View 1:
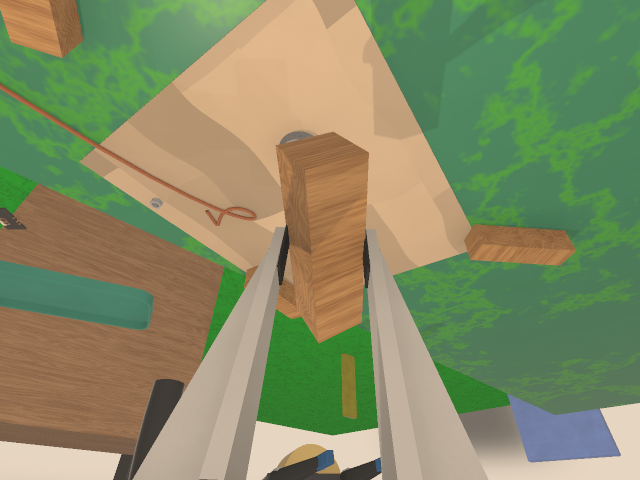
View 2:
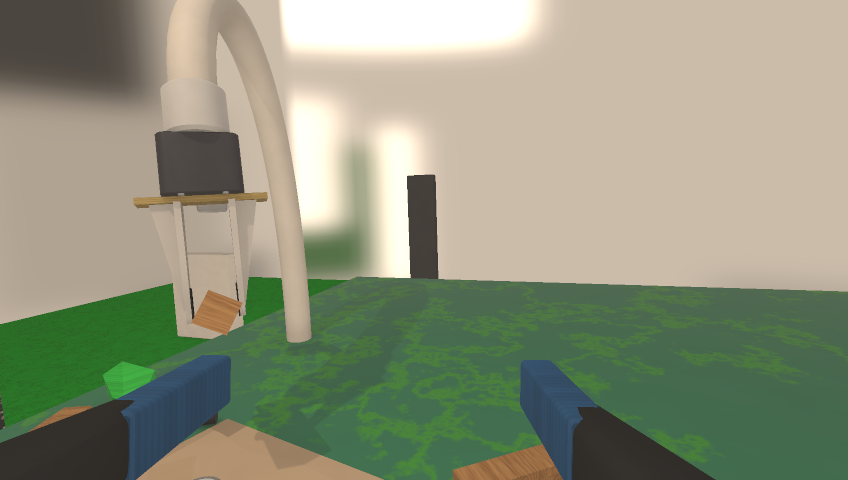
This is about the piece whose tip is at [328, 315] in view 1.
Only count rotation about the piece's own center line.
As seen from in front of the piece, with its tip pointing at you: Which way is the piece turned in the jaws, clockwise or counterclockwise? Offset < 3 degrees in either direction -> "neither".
Clockwise
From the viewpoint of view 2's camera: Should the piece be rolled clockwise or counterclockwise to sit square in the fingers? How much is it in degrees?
30.7 degrees counterclockwise
